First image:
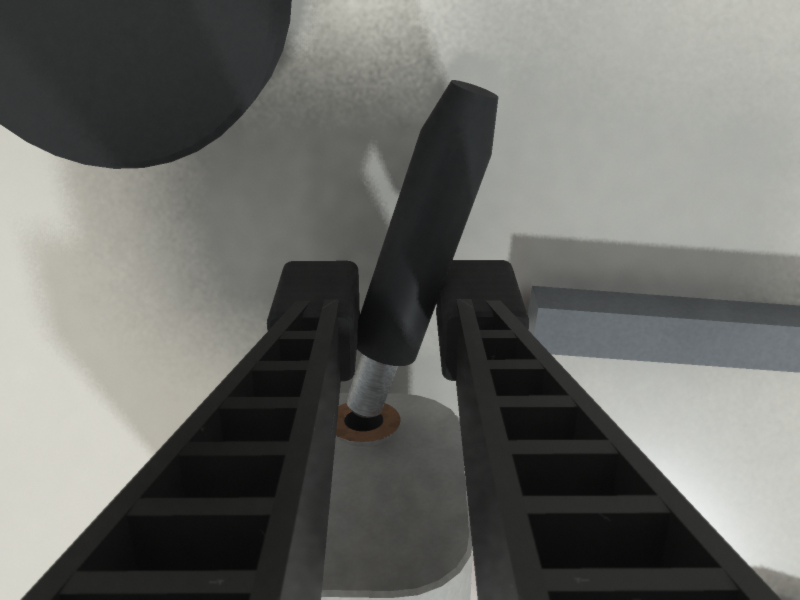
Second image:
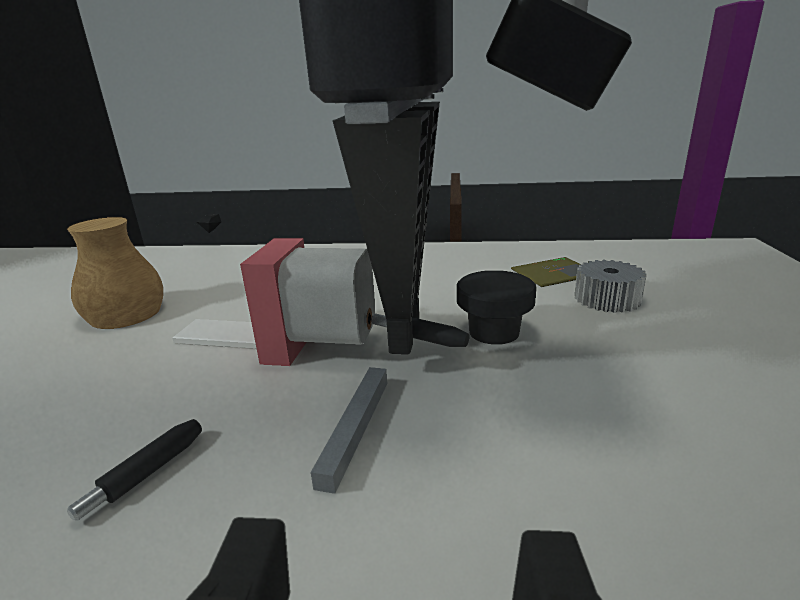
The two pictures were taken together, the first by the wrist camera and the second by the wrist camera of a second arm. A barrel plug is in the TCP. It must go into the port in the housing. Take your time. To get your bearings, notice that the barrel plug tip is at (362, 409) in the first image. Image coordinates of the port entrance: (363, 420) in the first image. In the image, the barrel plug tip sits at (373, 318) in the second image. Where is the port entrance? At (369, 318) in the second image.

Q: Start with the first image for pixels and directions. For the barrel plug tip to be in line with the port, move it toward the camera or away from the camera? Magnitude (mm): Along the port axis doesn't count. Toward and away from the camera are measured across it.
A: 0.0 mm
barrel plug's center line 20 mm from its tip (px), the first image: (403, 292)
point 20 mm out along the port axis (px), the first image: (360, 299)
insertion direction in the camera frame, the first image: [0.00, 0.90, 0.44]
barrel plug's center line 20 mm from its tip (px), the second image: (409, 326)
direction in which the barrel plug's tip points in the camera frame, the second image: [-0.89, -0.18, 0.43]
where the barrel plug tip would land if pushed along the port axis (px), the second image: (369, 318)
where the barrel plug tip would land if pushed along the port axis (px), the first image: (362, 420)
